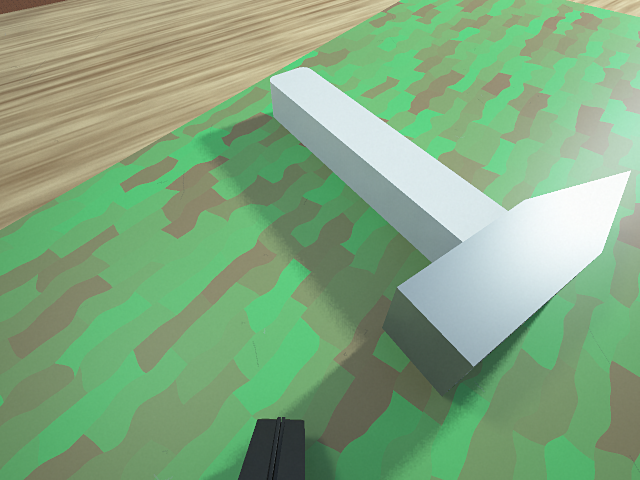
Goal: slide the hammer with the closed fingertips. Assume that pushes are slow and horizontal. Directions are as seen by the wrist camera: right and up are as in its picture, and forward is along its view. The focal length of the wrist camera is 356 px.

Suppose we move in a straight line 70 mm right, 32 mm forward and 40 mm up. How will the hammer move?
It slides along with almost no turn.

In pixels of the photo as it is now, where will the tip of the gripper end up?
[470, 284]

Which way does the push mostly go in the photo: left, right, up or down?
right

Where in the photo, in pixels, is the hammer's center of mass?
[495, 261]

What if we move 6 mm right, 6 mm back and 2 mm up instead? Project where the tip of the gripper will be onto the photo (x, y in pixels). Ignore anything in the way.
[299, 433]

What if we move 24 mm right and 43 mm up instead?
[361, 287]

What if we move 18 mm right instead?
[340, 429]

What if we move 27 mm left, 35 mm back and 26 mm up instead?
[129, 394]

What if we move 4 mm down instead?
[281, 444]
